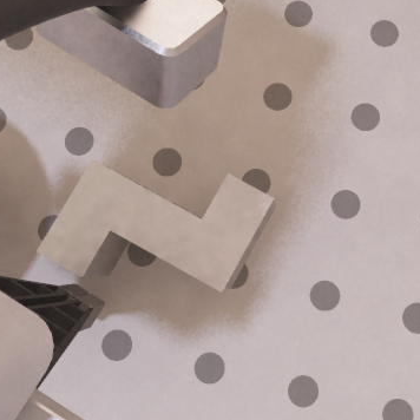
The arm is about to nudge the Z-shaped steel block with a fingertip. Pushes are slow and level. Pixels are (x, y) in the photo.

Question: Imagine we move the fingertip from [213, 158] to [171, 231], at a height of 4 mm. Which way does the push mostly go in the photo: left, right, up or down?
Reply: down

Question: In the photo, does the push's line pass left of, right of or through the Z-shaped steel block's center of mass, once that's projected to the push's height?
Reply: Through it

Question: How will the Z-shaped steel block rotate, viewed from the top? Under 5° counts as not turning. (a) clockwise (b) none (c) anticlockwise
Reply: b
